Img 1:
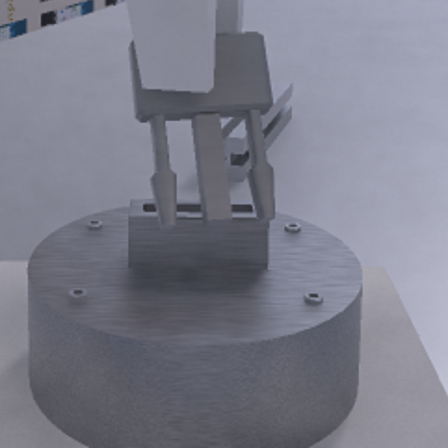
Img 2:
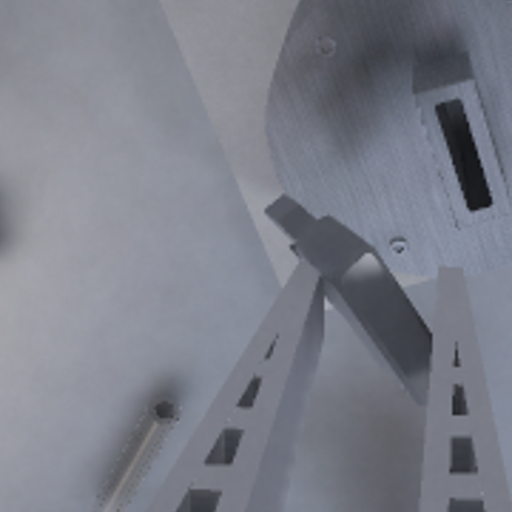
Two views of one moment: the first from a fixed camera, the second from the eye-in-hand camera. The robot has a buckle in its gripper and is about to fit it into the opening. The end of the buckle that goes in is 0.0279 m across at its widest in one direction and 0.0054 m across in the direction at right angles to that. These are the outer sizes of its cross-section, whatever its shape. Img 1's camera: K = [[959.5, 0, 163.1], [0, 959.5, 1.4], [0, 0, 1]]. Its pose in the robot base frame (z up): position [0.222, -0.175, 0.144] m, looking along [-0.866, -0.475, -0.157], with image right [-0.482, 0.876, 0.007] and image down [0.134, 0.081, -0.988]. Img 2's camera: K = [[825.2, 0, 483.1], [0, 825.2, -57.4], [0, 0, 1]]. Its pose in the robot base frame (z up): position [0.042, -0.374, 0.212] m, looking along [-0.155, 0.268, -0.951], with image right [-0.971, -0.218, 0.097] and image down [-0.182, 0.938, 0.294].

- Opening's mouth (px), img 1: (198, 208)
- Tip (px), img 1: (217, 223)
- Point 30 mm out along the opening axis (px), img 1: (199, 95)
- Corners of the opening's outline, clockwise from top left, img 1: (143, 203), (252, 204), (254, 213), (142, 211)
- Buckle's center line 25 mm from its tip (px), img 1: (204, 113)
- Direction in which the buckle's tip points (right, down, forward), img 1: [0.10, 0.93, -0.37]
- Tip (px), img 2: (305, 246)
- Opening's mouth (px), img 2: (464, 156)
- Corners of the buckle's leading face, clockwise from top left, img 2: (262, 210), (284, 192), (345, 280), (325, 299)
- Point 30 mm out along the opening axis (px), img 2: (476, 243)
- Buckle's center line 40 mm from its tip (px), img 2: (390, 322)
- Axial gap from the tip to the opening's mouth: 0.0106 m
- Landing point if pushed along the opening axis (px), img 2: (310, 215)
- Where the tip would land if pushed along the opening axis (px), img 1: (217, 269)
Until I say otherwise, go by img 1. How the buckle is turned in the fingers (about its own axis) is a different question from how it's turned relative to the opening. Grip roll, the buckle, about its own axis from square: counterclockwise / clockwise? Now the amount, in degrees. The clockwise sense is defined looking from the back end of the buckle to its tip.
Counterclockwise, 36°
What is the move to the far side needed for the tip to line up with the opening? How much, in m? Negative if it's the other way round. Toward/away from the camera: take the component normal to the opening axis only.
0.0363
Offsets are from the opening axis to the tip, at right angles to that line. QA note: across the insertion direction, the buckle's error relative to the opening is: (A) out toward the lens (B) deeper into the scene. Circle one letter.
A
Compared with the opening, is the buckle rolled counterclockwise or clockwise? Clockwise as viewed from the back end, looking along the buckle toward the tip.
Counterclockwise
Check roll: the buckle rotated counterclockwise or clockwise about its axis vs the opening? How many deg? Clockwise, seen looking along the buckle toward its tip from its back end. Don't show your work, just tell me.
Counterclockwise, 12°
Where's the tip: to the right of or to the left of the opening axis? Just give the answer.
Right
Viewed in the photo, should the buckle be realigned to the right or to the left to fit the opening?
Left
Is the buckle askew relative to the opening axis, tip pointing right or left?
Right
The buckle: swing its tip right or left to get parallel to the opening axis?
Left
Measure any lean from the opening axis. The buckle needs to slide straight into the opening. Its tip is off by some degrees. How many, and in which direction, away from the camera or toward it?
30 degrees, toward the camera.
